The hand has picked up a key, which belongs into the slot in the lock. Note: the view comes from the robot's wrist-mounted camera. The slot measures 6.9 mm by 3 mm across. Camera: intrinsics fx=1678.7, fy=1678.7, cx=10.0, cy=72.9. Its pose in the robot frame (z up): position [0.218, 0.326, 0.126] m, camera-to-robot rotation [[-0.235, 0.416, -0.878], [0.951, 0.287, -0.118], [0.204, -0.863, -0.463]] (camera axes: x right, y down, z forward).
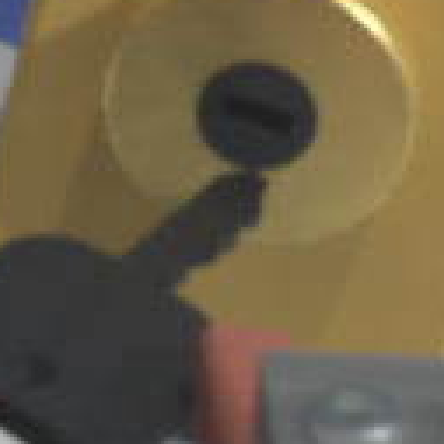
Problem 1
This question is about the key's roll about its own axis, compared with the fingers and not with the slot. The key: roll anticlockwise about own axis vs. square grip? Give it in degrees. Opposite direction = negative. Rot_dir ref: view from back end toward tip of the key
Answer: -12.6

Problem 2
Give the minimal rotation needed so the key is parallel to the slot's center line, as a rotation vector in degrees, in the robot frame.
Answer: [0, -4, 20]

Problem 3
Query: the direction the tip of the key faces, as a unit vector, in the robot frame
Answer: [-0.94, 0.35, 0.06]

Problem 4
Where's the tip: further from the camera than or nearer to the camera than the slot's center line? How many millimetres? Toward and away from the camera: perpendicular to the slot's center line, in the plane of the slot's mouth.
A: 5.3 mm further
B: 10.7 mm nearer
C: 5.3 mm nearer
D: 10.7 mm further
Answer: A

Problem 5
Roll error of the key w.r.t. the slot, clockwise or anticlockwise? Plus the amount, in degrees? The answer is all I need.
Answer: clockwise, 1.3 degrees

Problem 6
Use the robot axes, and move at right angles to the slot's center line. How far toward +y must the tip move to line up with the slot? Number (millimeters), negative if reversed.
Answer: -2.1

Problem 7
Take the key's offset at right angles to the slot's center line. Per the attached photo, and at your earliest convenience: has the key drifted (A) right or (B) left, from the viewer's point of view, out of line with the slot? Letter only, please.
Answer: A

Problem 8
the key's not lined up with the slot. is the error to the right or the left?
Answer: to the right

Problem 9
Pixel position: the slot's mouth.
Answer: (256, 117)

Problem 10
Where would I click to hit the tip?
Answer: (259, 184)

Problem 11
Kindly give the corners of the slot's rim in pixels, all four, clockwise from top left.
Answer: (226, 93), (294, 114), (285, 140), (218, 119)

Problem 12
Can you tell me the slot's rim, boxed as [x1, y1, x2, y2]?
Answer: [218, 93, 294, 140]

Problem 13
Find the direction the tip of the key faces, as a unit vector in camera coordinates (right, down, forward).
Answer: [0.56, -0.34, 0.75]

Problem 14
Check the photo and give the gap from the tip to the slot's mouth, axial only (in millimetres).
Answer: 3.6 mm

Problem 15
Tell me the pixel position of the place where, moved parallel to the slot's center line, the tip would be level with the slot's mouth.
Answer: (262, 167)

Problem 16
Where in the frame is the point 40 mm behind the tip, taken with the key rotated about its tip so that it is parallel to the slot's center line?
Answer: (204, 430)
